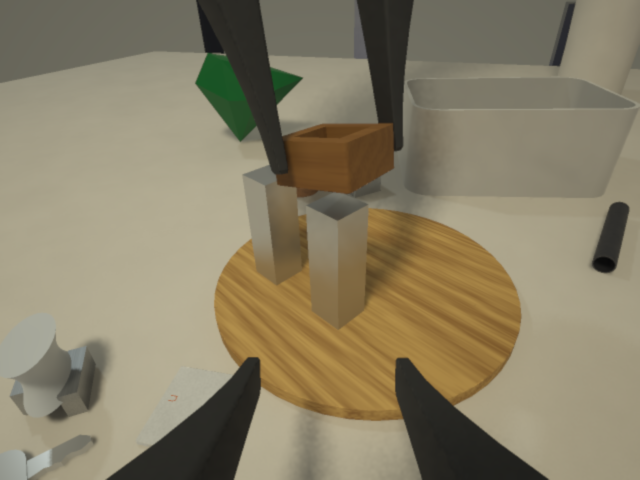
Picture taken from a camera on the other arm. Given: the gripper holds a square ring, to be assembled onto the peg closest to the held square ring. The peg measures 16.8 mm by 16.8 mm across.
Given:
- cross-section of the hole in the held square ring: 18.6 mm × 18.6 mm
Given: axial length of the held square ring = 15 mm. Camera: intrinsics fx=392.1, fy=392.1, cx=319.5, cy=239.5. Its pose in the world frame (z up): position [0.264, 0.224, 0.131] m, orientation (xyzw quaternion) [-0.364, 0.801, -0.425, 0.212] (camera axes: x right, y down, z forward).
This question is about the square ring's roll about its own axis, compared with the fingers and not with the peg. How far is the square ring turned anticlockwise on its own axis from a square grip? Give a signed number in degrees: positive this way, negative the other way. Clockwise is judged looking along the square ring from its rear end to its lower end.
30
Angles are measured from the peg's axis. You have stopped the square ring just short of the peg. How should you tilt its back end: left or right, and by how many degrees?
Right, 5°
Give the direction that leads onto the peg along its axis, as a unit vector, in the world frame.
[0.00, 0.00, -1.00]
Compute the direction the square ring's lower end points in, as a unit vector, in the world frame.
[-0.16, 0.04, -0.99]
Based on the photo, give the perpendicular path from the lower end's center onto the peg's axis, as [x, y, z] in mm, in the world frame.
[3.3, -3.2, 0.0]
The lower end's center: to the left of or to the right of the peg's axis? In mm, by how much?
Left, 0.2 mm
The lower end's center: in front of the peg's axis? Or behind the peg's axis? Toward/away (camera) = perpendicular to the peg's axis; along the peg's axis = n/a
In front
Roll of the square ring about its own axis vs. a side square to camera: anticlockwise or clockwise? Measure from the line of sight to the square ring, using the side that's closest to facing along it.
Clockwise
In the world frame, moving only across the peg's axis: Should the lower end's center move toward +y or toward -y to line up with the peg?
-y
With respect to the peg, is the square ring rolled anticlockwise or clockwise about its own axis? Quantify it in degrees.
Anticlockwise, 10 degrees
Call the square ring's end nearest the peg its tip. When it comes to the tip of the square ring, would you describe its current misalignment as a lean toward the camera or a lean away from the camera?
Toward
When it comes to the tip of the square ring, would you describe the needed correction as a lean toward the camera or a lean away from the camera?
Away
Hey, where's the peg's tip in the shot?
[337, 204]
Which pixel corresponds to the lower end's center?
[336, 176]
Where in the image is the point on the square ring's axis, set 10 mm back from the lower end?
[333, 147]
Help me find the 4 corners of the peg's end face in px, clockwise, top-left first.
[305, 205], [336, 190], [368, 204], [337, 220]
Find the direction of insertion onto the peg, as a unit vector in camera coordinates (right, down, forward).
[0.03, 0.84, 0.55]
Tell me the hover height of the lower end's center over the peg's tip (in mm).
13.6 mm
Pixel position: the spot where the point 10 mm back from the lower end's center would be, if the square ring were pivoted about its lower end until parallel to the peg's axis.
[336, 149]
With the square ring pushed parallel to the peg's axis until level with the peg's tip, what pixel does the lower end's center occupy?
[336, 210]
